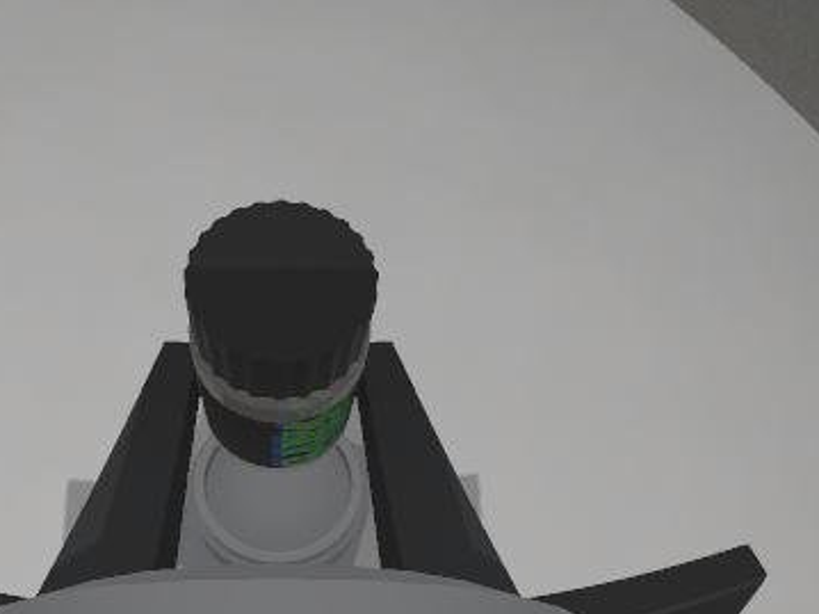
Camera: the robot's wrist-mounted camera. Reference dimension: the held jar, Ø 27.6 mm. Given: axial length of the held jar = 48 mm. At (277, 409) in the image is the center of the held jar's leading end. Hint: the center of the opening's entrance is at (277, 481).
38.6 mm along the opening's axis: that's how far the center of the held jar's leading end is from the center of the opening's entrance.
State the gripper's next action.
It's lined up and straight, so slide it straight in.
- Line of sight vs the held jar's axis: 22 deg
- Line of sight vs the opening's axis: 17 deg
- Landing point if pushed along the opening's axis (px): (277, 470)
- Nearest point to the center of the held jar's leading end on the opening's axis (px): (277, 423)
